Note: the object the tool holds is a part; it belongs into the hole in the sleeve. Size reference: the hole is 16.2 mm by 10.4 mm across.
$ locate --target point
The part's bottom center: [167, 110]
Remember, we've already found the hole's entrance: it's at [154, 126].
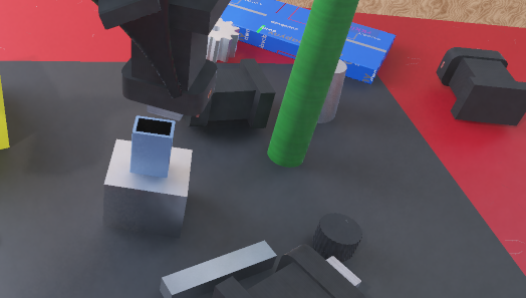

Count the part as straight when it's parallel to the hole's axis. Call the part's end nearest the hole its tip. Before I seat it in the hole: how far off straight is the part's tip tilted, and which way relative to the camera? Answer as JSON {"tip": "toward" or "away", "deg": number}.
{"tip": "away", "deg": 4}
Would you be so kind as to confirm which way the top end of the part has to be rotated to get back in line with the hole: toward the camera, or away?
Away
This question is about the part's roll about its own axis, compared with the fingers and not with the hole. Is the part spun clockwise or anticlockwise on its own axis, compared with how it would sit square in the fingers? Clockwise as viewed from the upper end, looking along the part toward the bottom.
clockwise
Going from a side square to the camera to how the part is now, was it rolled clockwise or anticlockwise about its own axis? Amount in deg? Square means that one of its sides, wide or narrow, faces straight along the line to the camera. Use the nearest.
21 degrees clockwise
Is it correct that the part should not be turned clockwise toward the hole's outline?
Yes
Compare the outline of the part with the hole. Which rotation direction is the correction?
Counterclockwise
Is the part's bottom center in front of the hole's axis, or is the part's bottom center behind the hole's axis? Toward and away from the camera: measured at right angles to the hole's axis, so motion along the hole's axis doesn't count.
in front
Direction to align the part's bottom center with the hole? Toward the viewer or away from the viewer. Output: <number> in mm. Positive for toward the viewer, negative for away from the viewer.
-2
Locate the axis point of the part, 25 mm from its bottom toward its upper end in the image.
[169, 65]
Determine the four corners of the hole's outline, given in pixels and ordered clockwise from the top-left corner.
[138, 117], [172, 122], [169, 135], [135, 131]
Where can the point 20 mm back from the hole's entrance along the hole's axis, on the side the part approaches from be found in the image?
[157, 92]
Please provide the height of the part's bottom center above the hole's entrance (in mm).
12
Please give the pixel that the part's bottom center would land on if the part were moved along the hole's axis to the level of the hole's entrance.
[164, 131]
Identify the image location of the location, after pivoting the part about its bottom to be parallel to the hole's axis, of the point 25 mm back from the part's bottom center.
[173, 63]
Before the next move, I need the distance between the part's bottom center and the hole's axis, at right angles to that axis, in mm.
6
